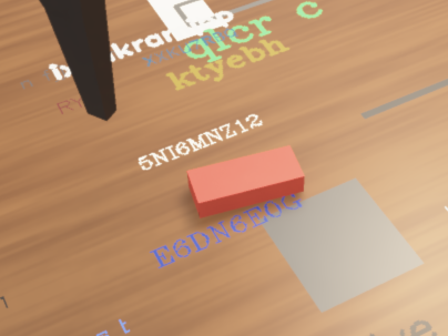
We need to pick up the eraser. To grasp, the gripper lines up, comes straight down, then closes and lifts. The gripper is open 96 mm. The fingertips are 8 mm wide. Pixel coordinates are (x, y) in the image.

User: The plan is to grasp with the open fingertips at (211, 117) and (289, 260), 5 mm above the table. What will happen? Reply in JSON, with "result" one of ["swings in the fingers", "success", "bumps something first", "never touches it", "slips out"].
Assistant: {"result": "success"}
